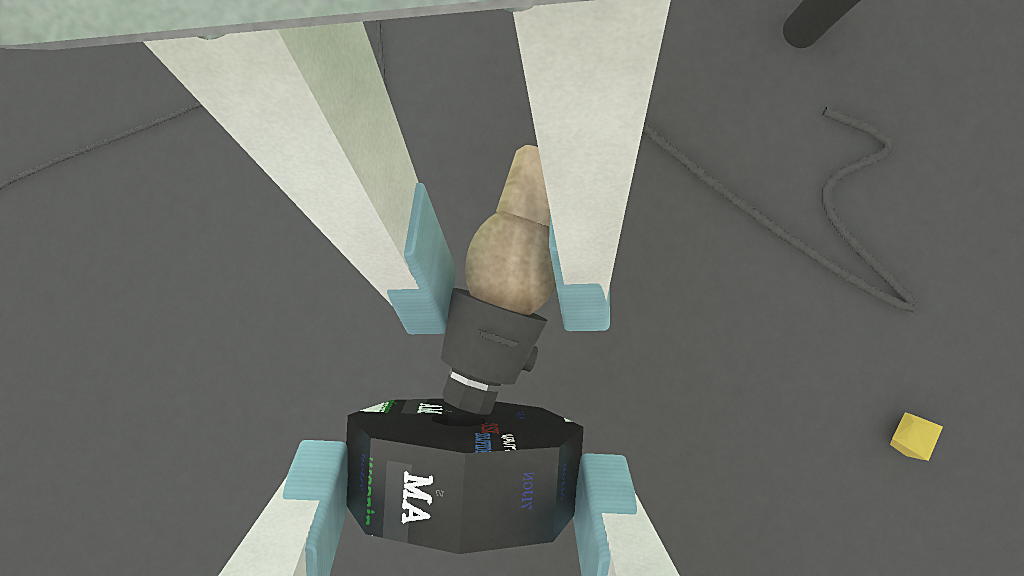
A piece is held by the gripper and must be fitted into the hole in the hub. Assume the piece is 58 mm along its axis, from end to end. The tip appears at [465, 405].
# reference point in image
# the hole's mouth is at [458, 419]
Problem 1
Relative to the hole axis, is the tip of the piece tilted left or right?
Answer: left
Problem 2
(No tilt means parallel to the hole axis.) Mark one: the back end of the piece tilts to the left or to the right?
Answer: right
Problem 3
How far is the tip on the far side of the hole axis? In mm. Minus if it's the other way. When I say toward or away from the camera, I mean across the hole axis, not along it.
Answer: 1
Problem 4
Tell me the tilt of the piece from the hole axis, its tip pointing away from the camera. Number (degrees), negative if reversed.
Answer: 1
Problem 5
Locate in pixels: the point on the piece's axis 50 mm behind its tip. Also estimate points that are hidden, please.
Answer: [537, 194]
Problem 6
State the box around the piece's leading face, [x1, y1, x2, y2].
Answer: [443, 396, 488, 414]
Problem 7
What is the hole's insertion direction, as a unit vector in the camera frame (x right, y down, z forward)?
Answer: [-0.06, 1.00, 0.04]
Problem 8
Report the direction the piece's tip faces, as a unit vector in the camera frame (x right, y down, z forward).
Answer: [-0.32, 0.95, 0.04]
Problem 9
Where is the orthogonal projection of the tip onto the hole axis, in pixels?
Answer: [459, 405]
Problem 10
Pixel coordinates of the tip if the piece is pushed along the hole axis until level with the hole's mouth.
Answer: [465, 419]
